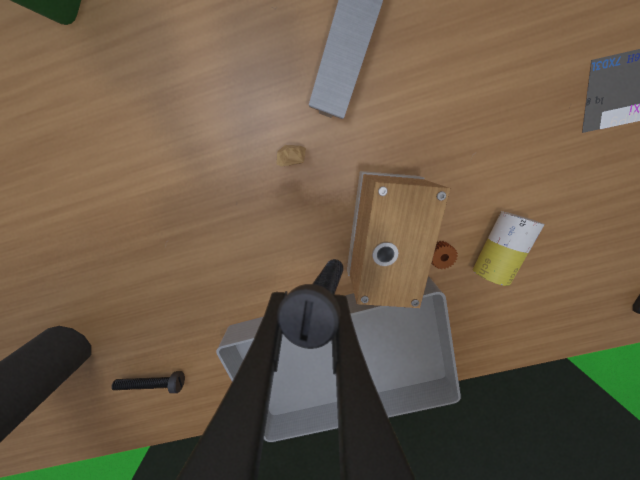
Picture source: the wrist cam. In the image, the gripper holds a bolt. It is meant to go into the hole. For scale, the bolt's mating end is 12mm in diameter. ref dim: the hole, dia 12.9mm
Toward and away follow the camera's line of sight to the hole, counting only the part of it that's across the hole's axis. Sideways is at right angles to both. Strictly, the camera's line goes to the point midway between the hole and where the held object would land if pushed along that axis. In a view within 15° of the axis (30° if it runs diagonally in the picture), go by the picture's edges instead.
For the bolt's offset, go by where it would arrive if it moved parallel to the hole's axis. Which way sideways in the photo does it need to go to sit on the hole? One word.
right

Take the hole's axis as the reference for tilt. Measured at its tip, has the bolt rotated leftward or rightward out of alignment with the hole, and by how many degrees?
Rightward, 6°

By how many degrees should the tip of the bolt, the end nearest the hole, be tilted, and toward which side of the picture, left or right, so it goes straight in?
6° to the left

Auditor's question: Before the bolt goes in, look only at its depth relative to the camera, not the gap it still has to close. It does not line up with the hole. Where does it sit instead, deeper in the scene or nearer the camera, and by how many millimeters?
Nearer the camera, 15.3 mm

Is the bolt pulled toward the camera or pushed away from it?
pulled

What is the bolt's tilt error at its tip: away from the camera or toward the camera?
The tip is off by 15° away from the camera.
